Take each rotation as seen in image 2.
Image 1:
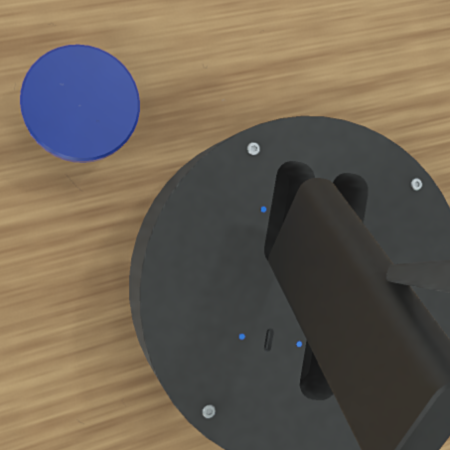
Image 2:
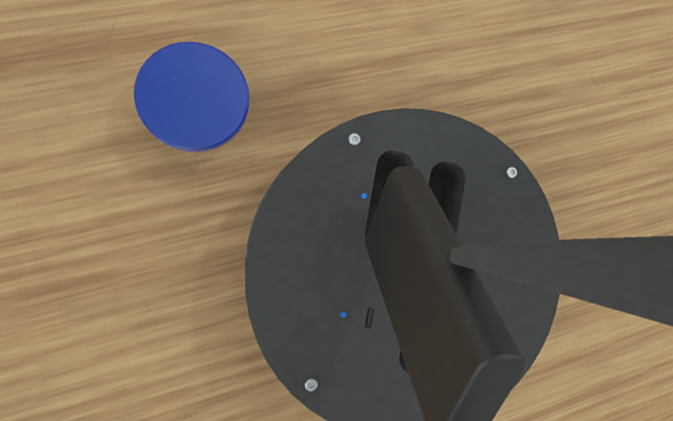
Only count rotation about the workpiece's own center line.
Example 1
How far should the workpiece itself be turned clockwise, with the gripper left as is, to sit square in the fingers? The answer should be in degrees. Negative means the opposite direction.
3
